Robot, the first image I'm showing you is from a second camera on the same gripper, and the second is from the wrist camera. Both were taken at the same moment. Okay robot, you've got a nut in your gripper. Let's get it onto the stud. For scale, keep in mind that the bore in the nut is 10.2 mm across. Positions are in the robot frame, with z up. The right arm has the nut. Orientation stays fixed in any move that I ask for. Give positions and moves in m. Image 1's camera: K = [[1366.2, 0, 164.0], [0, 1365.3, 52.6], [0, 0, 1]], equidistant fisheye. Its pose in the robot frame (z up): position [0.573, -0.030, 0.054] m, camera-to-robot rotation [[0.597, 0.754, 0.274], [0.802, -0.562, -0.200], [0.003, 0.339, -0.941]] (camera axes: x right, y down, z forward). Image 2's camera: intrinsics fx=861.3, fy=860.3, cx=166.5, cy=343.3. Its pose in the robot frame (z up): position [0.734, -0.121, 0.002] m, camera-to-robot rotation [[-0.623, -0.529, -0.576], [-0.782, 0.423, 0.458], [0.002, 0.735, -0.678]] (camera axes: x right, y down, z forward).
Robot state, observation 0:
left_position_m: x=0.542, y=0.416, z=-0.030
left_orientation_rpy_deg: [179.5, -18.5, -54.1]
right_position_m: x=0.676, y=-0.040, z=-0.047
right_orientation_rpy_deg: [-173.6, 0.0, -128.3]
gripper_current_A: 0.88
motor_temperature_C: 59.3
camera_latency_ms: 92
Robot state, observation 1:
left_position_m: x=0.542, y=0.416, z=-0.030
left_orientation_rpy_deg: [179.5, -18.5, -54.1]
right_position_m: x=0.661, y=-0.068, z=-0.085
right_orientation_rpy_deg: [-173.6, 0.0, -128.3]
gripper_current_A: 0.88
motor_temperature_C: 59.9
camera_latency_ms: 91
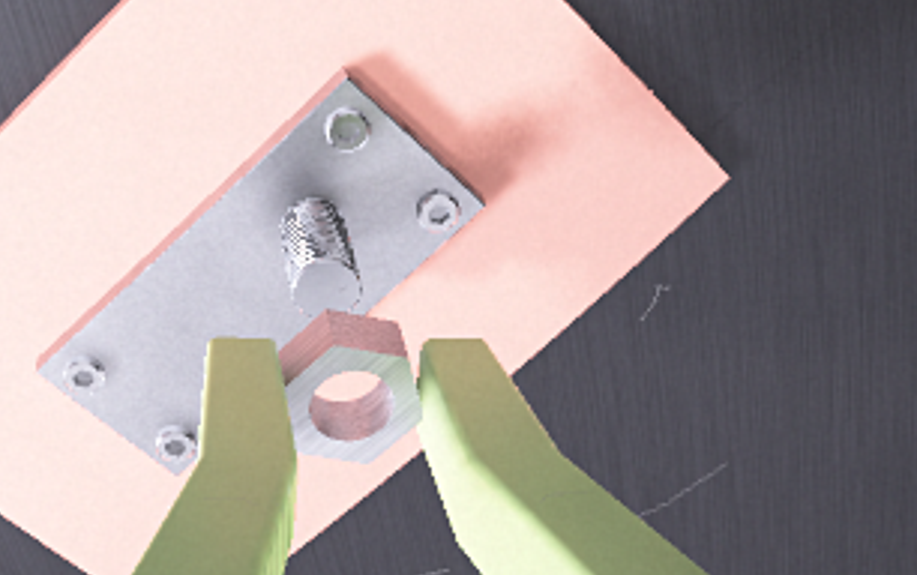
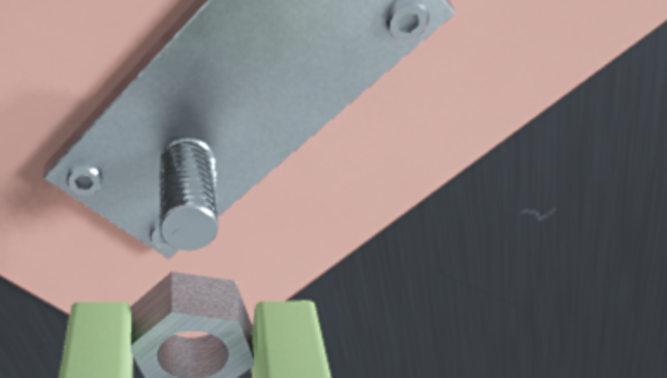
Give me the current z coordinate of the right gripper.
-0.085
